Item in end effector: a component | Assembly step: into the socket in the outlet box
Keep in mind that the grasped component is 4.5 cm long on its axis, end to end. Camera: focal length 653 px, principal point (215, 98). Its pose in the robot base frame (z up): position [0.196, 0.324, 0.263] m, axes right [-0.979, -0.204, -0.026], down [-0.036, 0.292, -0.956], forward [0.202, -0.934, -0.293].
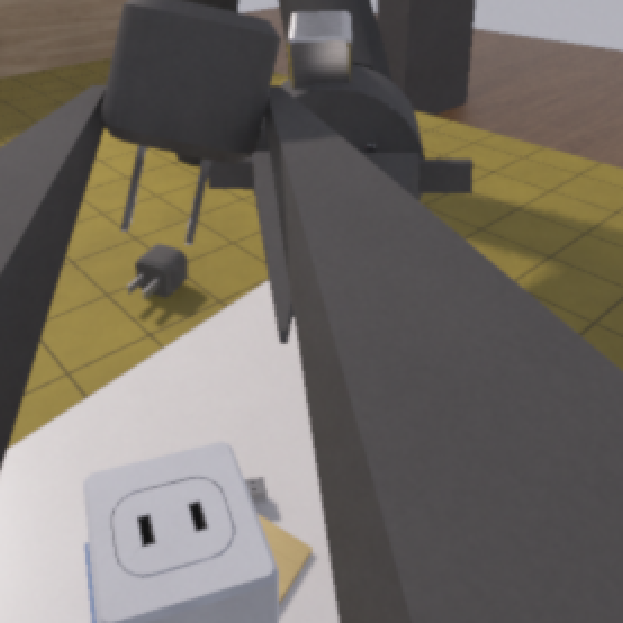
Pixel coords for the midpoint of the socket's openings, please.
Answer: (172, 522)
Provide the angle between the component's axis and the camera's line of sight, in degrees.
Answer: 74
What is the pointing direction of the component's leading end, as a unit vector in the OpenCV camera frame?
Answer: [-0.21, 0.98, 0.06]
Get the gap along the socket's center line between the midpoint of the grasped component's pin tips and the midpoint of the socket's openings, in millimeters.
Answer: 81
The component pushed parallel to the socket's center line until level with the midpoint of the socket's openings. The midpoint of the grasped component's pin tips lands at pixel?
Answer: (175, 543)
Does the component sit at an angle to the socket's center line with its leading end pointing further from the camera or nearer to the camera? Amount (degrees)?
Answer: 12° nearer
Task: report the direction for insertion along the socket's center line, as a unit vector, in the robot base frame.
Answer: [0.00, 0.00, -1.00]
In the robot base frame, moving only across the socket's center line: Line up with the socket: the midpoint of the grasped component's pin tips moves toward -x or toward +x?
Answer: +x
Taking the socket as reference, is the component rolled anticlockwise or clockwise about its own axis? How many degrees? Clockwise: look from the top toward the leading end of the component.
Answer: 15° clockwise
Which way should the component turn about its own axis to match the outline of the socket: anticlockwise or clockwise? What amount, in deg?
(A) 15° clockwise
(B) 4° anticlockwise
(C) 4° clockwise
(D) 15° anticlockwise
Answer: D
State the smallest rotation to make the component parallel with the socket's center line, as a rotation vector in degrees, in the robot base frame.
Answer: [-16, 11, 0]
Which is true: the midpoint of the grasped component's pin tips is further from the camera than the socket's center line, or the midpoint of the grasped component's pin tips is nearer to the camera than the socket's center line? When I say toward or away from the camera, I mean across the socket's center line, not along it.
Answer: nearer
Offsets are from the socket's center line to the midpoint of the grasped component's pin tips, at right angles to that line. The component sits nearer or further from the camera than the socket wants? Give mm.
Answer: Nearer, 5 mm.
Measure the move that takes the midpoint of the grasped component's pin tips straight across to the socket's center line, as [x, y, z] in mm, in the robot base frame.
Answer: [2.1, -5.1, 0.0]
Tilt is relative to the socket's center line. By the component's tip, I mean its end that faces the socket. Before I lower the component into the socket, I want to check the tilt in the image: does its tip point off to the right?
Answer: No
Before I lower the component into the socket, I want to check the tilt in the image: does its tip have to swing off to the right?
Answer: Yes
